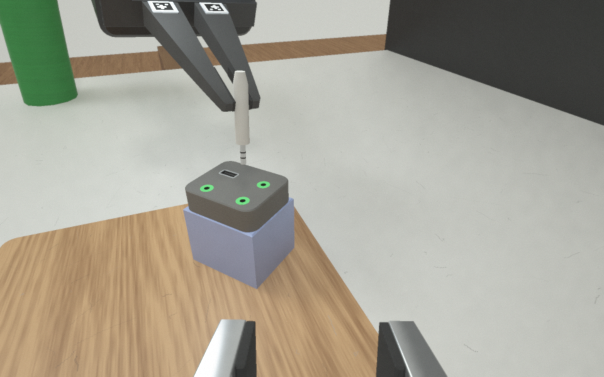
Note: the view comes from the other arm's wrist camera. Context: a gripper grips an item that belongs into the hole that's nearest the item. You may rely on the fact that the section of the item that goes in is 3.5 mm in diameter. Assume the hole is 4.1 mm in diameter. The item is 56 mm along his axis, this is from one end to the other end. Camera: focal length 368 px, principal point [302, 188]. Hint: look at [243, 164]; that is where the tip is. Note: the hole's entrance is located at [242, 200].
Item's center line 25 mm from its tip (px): [242, 125]
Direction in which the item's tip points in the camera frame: [-0.03, 0.90, 0.44]
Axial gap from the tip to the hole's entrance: 0.025 m
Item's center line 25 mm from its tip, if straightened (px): [239, 126]
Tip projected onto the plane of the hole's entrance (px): [246, 197]

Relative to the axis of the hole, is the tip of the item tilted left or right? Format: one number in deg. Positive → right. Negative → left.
-3

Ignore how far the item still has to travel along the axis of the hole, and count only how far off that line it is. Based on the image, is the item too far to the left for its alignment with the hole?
No

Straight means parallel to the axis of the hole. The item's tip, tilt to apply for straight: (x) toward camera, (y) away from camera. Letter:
y

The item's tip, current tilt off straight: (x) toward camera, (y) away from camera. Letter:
x
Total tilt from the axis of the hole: 6°
